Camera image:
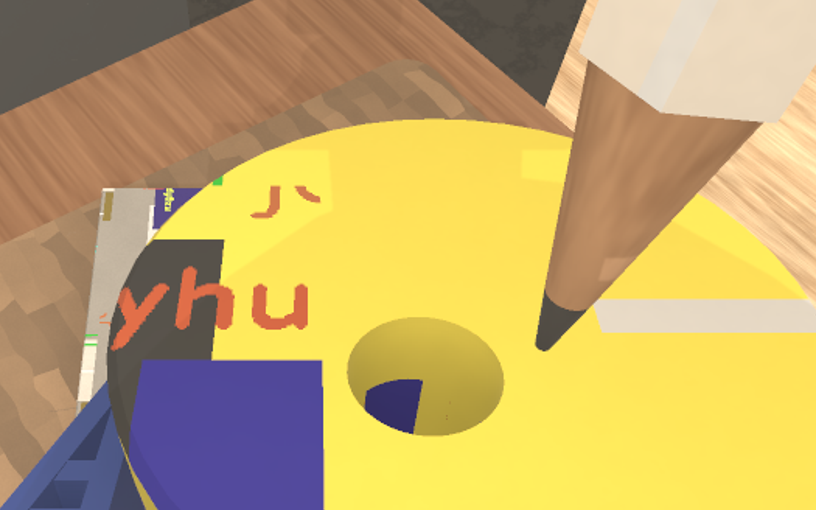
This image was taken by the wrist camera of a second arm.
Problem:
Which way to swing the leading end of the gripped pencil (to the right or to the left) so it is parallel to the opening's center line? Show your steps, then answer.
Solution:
Leading end at (542, 345)
10 mm back along its center line: (608, 216)
If it were straight, that would be at (590, 214)
The difference has a component of 18.9 px to the right
At about 20.08 px/mm, that's 18.9 / 20.08 = 0.9 mm
Its rear end leans asin(0.9 / 10) = 5° that way, so its leading end points to the left
So: Right
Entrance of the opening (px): (425, 372)
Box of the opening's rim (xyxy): [347, 317, 504, 435]
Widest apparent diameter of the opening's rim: 157 px
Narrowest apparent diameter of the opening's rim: 117 px
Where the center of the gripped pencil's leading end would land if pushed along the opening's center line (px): (526, 390)
